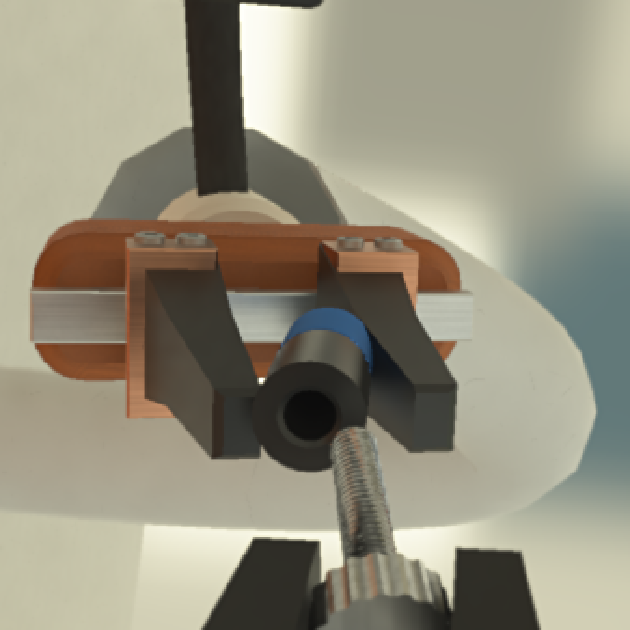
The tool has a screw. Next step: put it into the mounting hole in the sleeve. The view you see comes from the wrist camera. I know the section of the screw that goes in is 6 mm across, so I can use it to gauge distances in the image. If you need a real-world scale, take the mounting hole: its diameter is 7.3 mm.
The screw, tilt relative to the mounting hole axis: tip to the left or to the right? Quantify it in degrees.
left, 10 degrees
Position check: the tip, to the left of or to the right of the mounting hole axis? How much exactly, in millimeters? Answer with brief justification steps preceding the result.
Tip at [353, 445], mounting hole at [309, 417]
Gap along the axis ≈ 12.2 mm
Pushed straight in, it lands at [356, 418]
Its miss has a component of 46.7 px to the right
Scale that way ≈ 7.31 px/mm
Offset = 46.7 / 7.31 = 6.4 mm
Answer: right, 6.4 mm
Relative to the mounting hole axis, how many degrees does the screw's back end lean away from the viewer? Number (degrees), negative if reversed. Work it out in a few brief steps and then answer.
Tip at [353, 445]
30 mm back along its center line: [378, 611]
If it were straight, that would be at [341, 539]
The difference has a component of 70.1 px away from the viewer
At about 9.47 px/mm, that's 70.1 / 9.47 = 7.4 mm
Its back end leans asin(7.4 / 30) = 14° that way, so its tip points toward the viewer
Answer: +14
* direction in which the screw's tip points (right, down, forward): [-0.13, -0.45, 0.88]
